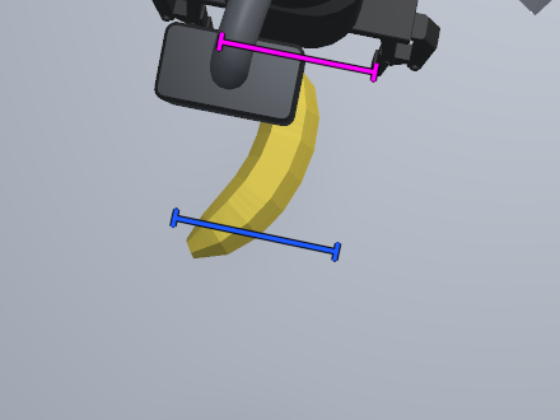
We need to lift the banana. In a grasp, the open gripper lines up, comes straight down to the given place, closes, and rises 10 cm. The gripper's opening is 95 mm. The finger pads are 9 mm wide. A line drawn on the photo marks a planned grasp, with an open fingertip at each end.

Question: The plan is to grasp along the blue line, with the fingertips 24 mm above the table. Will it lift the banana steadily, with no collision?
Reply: No
